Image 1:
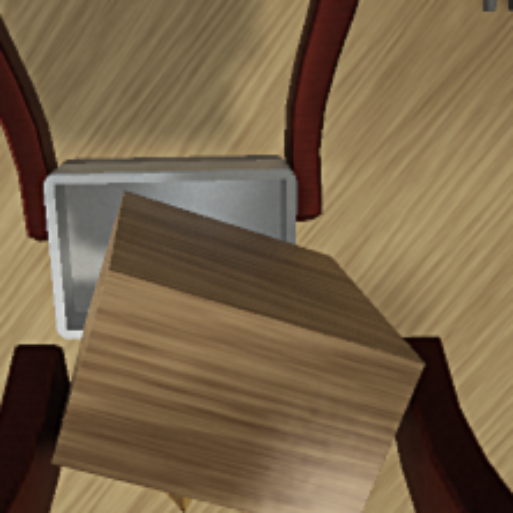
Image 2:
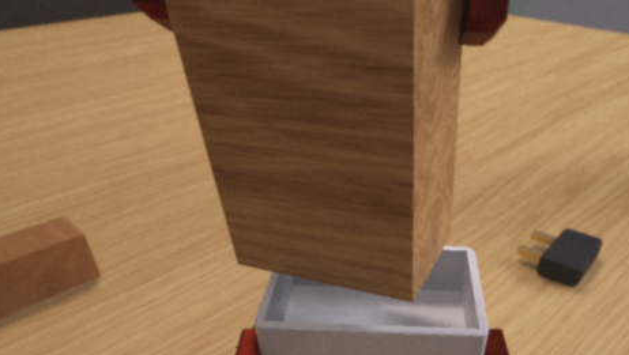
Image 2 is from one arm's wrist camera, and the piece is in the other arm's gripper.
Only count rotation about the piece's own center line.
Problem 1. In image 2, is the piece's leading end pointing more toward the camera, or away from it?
Away
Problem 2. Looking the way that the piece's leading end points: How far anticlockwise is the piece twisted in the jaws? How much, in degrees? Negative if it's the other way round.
-20
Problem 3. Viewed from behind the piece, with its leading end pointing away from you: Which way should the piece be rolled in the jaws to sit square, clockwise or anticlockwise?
Anticlockwise
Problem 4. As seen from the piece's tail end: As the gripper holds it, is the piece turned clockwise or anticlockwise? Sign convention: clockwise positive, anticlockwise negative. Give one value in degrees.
20
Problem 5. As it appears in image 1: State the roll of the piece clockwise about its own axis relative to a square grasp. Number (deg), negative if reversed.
20
